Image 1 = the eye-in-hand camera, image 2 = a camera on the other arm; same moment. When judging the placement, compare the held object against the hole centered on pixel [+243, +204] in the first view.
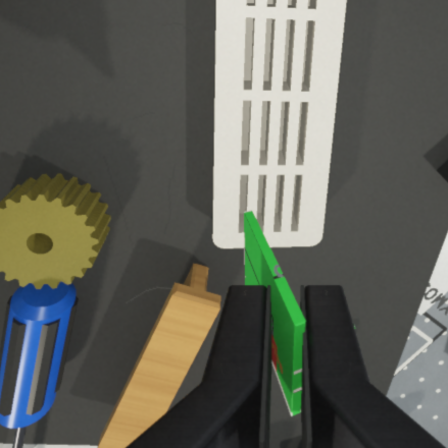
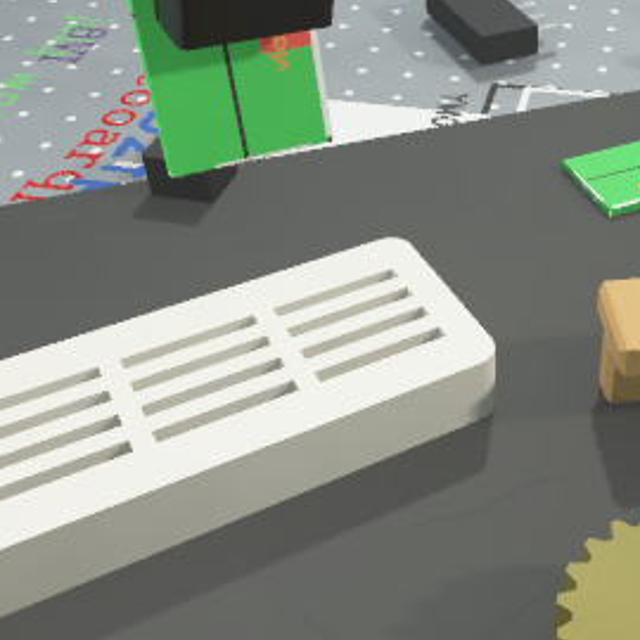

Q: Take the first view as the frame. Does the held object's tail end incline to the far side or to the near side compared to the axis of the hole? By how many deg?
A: 4 deg to the far side
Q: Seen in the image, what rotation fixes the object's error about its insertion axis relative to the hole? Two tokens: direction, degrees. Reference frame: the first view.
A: clockwise 3
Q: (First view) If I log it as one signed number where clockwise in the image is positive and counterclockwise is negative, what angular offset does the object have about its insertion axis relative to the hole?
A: -3°
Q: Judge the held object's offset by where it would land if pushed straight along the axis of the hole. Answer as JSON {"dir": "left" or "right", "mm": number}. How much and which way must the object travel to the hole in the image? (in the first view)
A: {"dir": "left", "mm": 1.1}
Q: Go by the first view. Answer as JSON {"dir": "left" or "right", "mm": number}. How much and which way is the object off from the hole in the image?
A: {"dir": "right", "mm": 1.1}
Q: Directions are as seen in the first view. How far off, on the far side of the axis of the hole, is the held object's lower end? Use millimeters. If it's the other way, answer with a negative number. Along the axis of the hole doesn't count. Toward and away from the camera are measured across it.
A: -16.3
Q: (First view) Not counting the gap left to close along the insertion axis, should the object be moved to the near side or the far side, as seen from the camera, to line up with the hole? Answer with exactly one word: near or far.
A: far
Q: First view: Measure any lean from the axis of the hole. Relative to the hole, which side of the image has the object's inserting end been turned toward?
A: Left
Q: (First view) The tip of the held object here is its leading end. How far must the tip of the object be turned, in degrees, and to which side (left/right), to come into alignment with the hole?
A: 15 degrees, right
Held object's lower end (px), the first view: [248, 249]
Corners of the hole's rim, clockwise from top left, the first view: [240, 174], [248, 174], [246, 232], [238, 232]
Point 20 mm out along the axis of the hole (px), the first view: [244, 239]
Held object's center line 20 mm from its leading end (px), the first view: [275, 316]
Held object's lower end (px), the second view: [254, 157]
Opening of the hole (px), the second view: [381, 353]
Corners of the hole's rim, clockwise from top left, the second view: [313, 372], [439, 326], [446, 335], [320, 382]
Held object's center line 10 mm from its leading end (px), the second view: [240, 87]
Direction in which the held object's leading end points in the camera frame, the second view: [0.07, 0.88, 0.47]
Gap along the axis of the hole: 45.4 mm
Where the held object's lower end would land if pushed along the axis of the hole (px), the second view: [295, 384]
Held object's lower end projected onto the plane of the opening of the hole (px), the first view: [245, 165]
